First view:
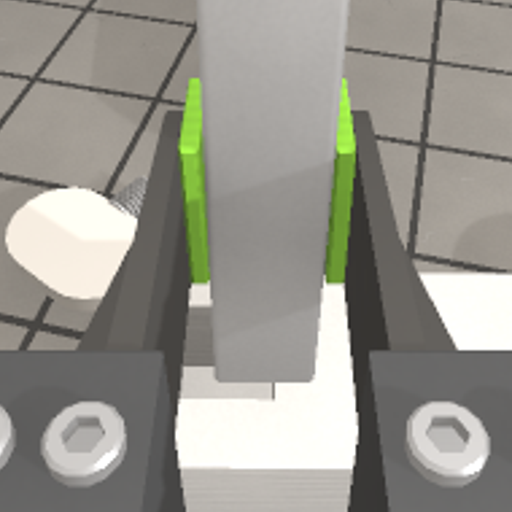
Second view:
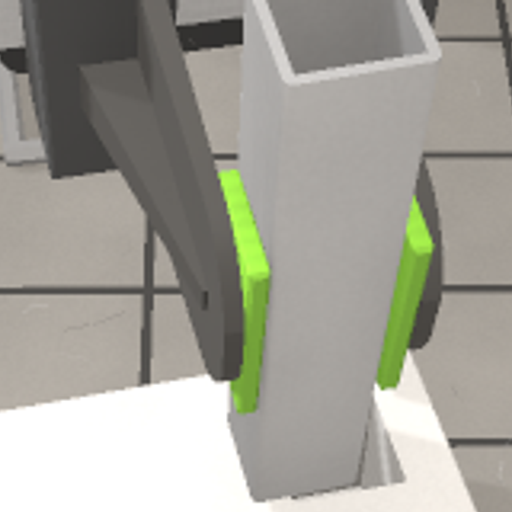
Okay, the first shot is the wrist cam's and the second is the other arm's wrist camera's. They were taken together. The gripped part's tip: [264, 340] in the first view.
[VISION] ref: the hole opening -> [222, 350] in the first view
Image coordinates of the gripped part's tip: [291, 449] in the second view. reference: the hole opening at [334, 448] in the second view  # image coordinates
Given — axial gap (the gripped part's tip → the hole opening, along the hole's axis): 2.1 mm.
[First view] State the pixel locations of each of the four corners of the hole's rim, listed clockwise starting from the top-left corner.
[175, 305], [274, 306], [274, 399], [165, 398]

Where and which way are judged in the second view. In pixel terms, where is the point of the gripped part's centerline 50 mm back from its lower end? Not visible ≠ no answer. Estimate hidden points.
[326, 153]

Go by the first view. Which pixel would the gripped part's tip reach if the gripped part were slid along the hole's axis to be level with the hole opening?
[264, 347]

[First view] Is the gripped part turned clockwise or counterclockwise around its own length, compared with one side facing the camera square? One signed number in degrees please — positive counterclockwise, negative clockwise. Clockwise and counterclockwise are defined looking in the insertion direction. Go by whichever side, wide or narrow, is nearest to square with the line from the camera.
+2

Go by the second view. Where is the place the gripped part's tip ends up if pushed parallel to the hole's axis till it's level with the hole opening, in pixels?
[290, 459]

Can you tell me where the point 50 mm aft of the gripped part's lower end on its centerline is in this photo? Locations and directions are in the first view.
[269, 72]

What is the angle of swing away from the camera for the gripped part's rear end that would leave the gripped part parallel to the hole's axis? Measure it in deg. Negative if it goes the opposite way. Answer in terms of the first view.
-5

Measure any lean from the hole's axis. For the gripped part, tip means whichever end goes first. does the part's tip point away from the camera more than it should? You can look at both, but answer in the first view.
no

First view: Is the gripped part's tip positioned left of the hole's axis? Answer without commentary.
No

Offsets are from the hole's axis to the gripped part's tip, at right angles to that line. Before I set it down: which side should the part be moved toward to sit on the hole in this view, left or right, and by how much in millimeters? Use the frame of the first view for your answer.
Left, 6.6 millimeters

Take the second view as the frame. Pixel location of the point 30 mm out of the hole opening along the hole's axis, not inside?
[354, 278]

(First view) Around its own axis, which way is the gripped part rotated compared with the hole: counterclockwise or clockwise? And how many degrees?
Counterclockwise, 1°
